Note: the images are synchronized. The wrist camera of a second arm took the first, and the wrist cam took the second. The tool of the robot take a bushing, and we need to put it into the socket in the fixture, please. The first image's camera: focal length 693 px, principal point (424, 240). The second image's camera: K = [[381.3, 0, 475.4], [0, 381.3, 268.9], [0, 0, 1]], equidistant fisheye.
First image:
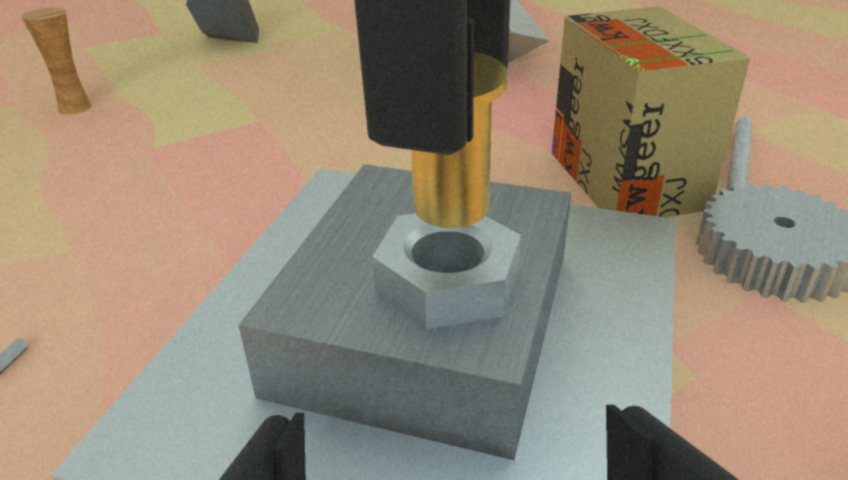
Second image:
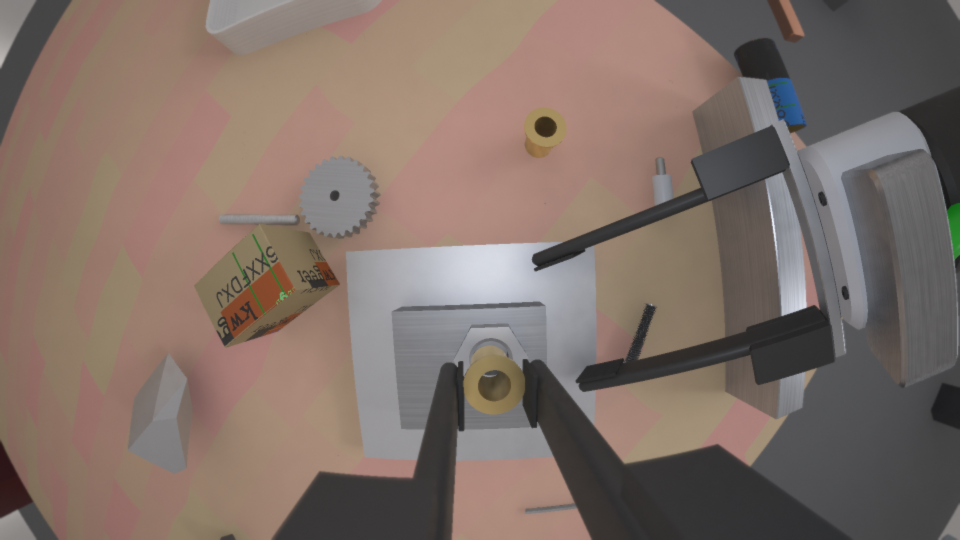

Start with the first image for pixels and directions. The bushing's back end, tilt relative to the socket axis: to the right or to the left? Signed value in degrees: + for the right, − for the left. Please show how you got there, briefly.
Tip at (451, 205)
10 mm back along its center line: (450, 163)
If it were straight, that would be at (451, 162)
The difference has a component of 0.9 px to the left
At about 5.13 px/mm, that's 0.9 / 5.13 = 0.2 mm
Its back end leans asin(0.2 / 10) = 1° that way, so its tip points to the right
=> -1

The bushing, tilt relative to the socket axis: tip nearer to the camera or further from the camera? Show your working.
If it were straight, the bushing would be seen about 58° from end-on
It's seen about 55° from end-on
Its back end leans 58 - 55 = 3° nearer to the camera, so its tip points further from the camera
=> further

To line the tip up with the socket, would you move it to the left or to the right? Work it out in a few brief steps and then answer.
Tip at (451, 205), socket at (447, 245)
Gap along the axis ≈ 9.8 mm
Pushed straight in, it lands at (451, 244)
Its miss has a component of 3.5 px to the right
Scale that way ≈ 4.73 px/mm
Offset = 3.5 / 4.73 = 0.7 mm
=> left
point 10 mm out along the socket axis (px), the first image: (447, 205)
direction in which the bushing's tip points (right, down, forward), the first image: [0.04, 0.79, 0.62]
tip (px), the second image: (489, 364)
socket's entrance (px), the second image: (490, 359)
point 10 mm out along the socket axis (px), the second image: (490, 365)
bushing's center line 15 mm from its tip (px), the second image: (491, 374)
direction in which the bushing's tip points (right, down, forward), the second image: [-0.02, -0.01, 1.00]
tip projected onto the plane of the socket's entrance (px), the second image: (489, 358)
